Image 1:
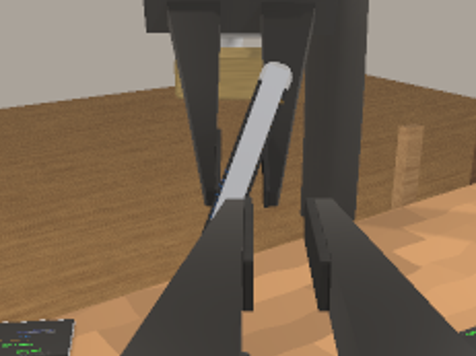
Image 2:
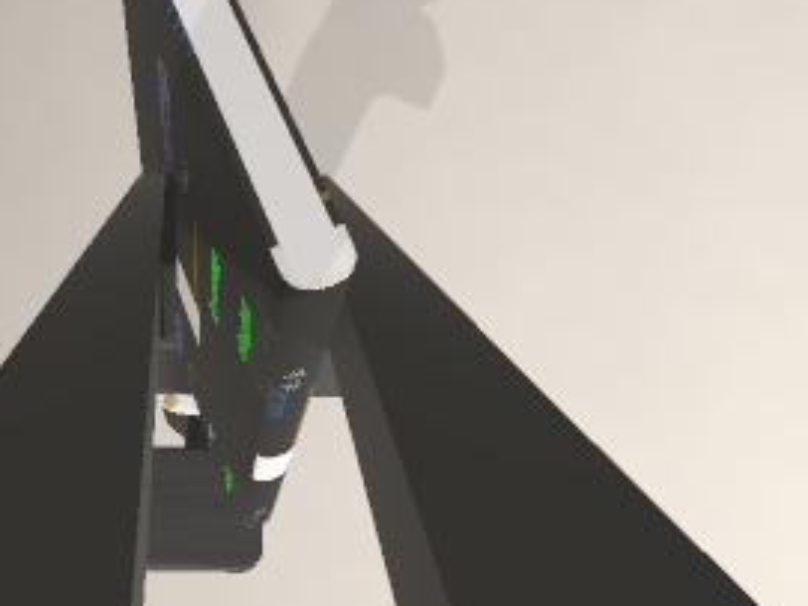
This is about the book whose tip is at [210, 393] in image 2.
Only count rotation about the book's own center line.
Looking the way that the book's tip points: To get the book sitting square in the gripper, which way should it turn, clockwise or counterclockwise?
clockwise

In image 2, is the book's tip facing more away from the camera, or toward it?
away

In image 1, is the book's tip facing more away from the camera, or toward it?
toward
